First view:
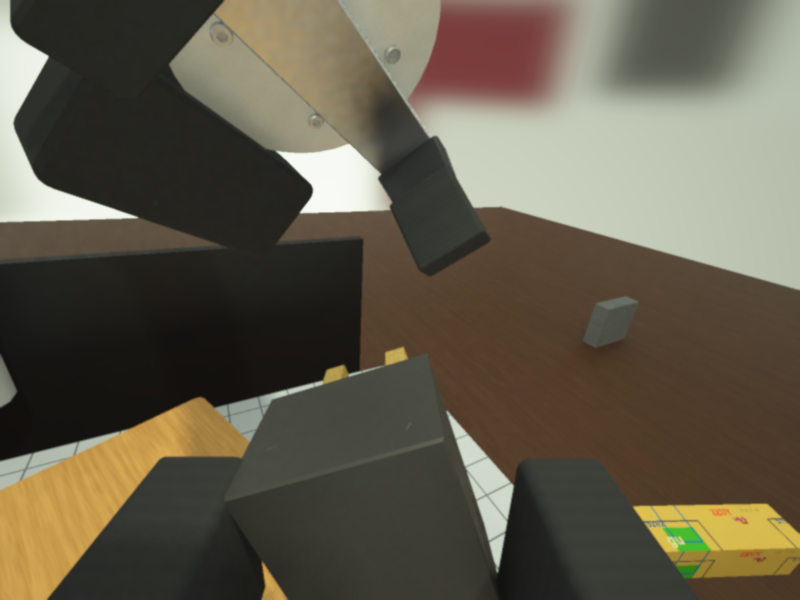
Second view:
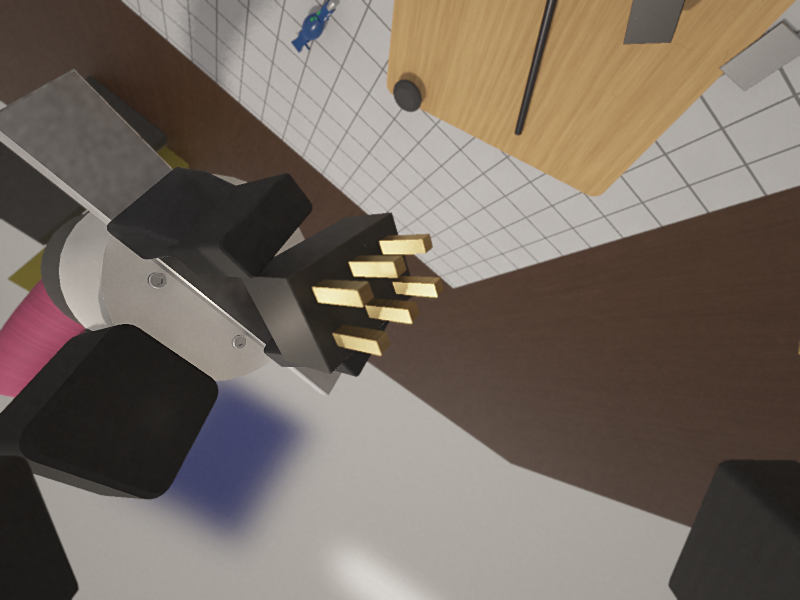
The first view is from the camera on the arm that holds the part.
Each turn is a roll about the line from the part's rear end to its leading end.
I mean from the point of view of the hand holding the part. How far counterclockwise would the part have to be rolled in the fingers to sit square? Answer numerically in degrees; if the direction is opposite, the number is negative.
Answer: -20
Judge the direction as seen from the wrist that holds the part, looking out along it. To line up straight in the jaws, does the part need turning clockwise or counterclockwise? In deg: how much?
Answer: 20° clockwise
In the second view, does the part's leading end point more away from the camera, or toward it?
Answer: toward
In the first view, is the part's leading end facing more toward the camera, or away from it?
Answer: away
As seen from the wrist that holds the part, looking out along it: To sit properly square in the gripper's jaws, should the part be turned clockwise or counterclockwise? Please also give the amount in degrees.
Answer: 20° clockwise
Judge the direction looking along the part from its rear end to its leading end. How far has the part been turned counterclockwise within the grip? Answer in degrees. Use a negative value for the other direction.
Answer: +20
